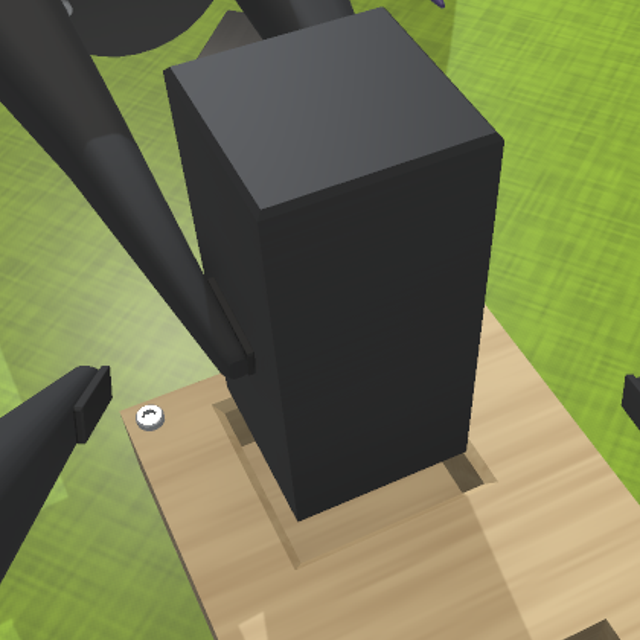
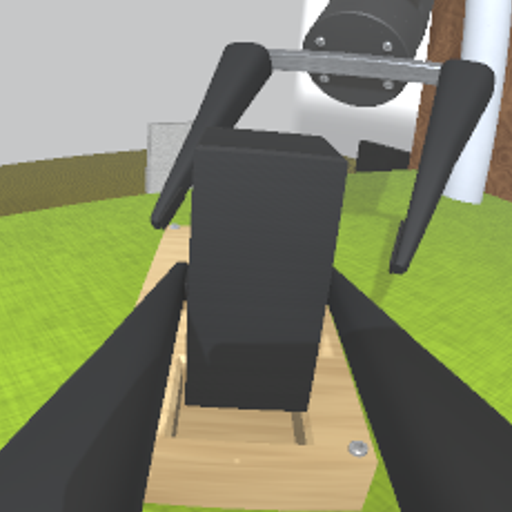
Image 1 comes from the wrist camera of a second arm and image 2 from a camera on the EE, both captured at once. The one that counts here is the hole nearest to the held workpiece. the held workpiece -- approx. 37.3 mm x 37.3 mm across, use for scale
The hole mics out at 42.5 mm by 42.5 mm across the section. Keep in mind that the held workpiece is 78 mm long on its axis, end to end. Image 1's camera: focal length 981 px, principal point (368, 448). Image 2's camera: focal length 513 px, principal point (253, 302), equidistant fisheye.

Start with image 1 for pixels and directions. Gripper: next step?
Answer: It's lined up and straight, so push it straight in.

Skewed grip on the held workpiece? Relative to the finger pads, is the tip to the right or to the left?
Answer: right

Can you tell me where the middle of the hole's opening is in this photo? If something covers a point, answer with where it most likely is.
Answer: (350, 442)

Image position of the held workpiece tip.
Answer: (343, 421)

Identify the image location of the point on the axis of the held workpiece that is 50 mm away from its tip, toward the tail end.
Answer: (334, 242)

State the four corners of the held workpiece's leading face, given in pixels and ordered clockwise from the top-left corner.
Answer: (233, 392), (381, 336), (459, 452), (300, 519)

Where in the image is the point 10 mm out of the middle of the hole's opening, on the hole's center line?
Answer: (349, 414)

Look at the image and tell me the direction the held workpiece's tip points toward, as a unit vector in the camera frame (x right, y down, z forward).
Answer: [0.01, 0.58, 0.82]

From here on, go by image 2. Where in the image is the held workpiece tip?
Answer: (245, 376)

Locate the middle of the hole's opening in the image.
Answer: (239, 396)

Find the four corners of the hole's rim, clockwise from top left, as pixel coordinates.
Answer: (182, 358), (294, 365), (307, 440), (171, 433)

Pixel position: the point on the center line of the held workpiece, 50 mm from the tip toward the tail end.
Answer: (259, 233)

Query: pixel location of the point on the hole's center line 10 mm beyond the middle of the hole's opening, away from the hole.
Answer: (241, 372)

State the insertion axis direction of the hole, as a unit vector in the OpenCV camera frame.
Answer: [-0.09, 0.89, 0.45]

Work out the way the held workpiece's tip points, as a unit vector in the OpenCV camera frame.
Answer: [-0.09, 0.89, 0.45]

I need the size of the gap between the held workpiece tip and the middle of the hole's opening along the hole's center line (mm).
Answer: 8.5 mm

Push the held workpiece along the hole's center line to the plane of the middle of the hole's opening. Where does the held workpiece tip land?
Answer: (243, 396)

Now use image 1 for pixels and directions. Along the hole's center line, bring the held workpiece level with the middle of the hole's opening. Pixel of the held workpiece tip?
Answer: (345, 445)
